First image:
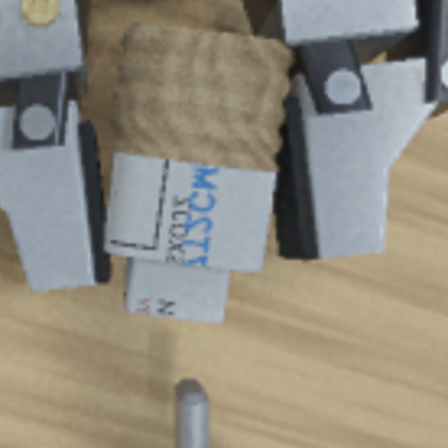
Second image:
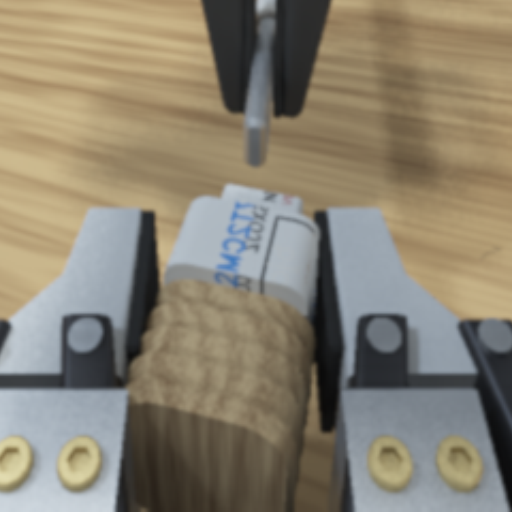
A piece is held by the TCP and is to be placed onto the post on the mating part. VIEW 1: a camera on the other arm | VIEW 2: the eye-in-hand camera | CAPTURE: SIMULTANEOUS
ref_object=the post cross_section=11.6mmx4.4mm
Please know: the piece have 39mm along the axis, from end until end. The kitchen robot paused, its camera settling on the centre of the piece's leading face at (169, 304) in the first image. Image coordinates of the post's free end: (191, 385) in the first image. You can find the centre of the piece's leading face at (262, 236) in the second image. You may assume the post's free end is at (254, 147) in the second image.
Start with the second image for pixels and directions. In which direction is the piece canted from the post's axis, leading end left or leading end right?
Right

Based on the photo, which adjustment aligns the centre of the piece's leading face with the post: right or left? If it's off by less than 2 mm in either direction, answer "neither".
Left

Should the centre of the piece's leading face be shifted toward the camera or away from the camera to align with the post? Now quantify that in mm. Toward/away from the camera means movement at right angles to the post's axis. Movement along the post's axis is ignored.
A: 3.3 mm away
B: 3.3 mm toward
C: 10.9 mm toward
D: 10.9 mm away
C

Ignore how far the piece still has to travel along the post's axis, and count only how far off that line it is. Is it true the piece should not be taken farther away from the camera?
Yes

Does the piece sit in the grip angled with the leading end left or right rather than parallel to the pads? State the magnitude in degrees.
14 degrees right

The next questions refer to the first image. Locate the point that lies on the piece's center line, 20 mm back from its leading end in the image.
(188, 168)

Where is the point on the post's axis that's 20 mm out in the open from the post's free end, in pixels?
(192, 239)

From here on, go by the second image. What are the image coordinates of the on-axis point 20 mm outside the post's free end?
(242, 237)

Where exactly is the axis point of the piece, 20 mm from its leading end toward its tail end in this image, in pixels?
(235, 340)

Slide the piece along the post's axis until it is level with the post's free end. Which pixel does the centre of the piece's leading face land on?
(266, 195)

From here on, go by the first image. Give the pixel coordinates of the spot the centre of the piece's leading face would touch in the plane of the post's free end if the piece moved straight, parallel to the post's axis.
(169, 366)

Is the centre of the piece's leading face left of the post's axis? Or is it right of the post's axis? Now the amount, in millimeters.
3.2 mm left

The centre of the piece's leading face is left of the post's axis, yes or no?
Yes
